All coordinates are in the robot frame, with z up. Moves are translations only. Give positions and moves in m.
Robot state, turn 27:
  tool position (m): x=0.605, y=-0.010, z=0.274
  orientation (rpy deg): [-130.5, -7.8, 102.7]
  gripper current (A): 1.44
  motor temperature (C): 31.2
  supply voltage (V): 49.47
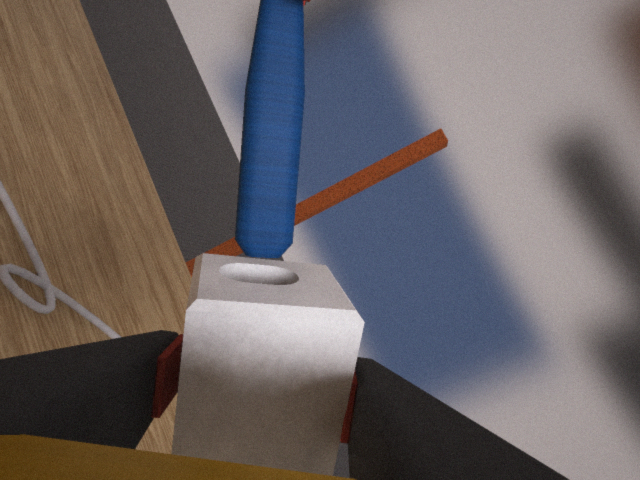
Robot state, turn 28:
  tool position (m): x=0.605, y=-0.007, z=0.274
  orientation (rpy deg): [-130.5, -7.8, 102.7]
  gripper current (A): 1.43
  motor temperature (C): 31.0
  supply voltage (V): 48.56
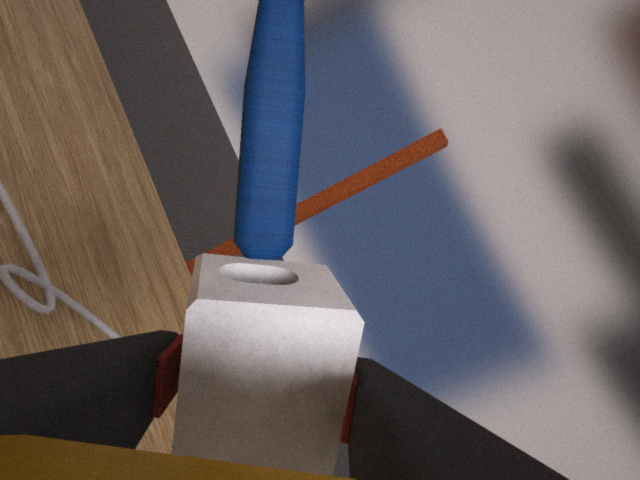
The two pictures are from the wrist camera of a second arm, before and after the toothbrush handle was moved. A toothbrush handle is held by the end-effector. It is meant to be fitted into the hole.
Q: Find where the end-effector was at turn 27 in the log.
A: x=0.605, y=-0.010, z=0.274
